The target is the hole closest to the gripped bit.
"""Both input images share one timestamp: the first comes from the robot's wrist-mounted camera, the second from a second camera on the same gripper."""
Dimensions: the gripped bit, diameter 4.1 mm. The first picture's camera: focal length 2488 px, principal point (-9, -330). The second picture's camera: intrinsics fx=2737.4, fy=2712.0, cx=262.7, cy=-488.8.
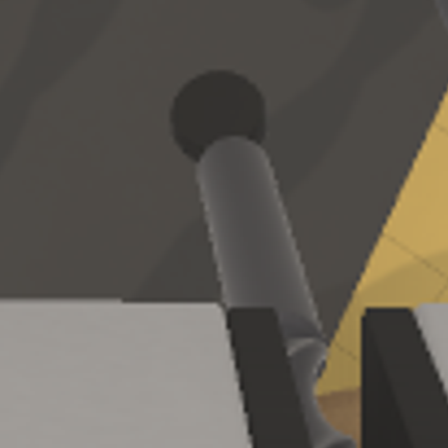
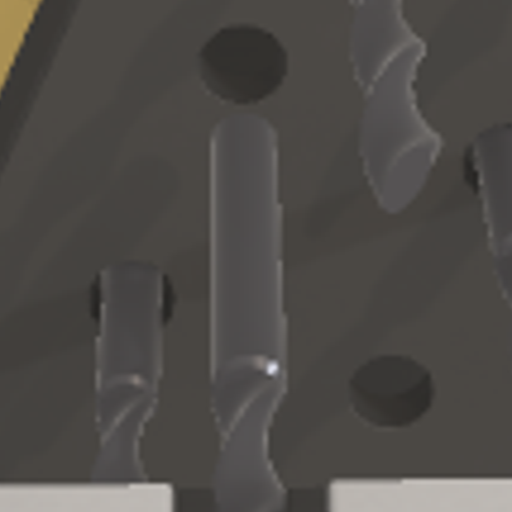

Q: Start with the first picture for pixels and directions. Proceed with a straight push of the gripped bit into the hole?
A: Yes. It's lined up and straight, so push it straight in.
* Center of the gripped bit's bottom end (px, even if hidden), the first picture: (233, 170)
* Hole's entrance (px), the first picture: (220, 119)
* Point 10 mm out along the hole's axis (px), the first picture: (233, 170)
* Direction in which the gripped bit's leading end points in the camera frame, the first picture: [0.01, -0.11, 0.99]
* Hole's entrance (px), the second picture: (242, 65)
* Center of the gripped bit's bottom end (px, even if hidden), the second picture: (243, 138)
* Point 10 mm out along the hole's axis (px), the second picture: (243, 139)
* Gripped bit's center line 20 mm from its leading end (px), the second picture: (247, 313)
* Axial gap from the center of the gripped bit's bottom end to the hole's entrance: 9.9 mm
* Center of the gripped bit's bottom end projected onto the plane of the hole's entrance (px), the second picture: (242, 65)
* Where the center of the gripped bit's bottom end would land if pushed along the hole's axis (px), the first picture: (220, 119)
